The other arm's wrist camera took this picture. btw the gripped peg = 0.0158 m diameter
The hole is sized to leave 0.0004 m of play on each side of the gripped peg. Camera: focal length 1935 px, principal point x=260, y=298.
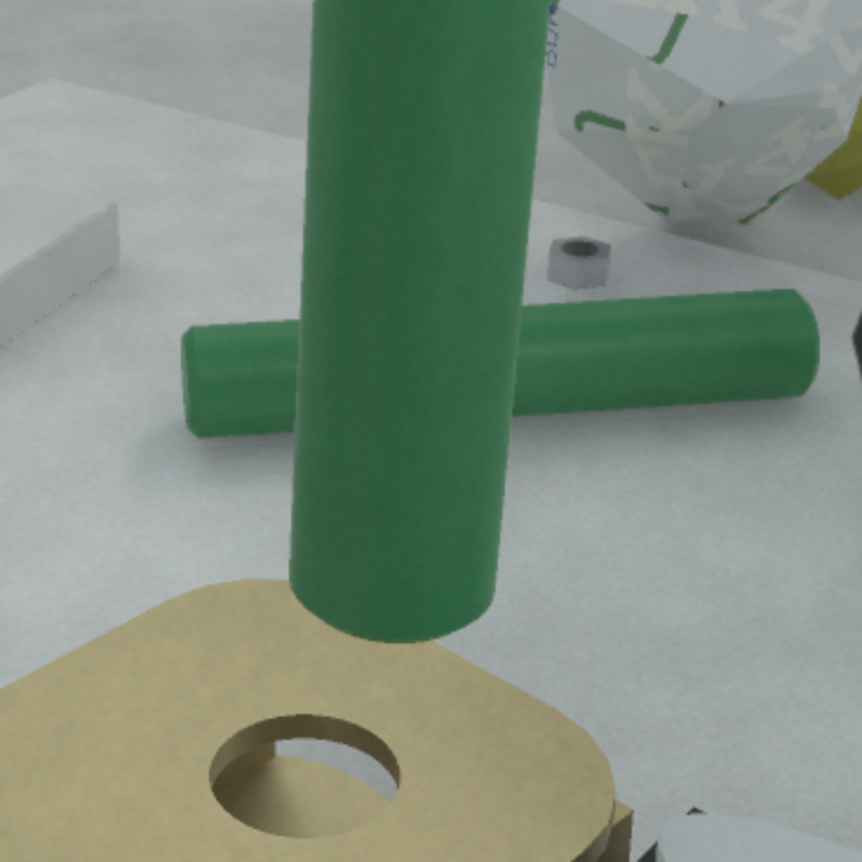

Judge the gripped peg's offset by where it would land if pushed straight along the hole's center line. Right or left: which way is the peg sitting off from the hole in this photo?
right
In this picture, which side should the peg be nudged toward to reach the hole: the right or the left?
It should be nudged toward the left.
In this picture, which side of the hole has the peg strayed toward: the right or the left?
It has strayed toward the right.
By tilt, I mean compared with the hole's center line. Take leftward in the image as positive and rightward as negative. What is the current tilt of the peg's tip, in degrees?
2°
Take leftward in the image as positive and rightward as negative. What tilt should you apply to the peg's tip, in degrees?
-2°
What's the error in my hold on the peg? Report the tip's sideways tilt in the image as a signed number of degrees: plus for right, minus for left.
-2°
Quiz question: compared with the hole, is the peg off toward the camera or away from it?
Toward it
